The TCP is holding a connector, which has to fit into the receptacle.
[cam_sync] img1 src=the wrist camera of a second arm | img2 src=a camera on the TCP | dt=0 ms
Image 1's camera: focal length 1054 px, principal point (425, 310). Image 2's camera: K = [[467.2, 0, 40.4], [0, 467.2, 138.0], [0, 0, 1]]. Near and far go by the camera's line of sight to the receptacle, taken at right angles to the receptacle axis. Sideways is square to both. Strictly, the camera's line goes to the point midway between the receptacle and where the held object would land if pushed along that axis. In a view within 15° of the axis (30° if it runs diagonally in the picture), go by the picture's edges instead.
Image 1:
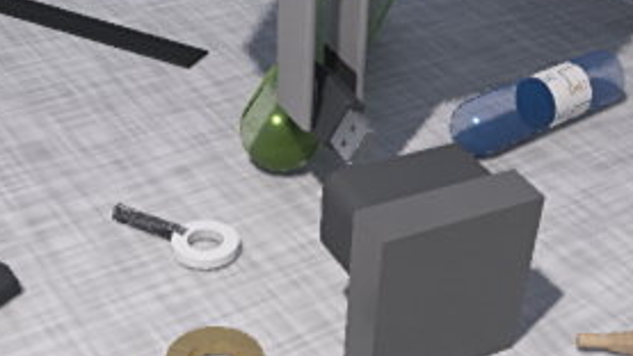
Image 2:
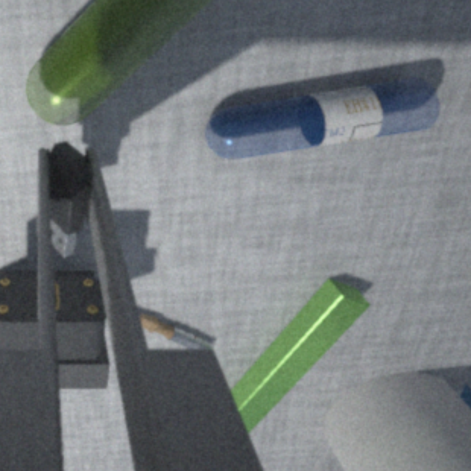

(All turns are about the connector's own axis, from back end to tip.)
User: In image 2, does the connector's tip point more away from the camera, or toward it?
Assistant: Away

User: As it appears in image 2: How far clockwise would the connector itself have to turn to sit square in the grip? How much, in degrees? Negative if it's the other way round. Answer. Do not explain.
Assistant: 29

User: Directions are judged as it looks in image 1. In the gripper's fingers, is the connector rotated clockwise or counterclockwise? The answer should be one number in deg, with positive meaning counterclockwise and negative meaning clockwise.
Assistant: -29

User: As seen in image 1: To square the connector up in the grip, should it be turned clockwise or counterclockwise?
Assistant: Counterclockwise
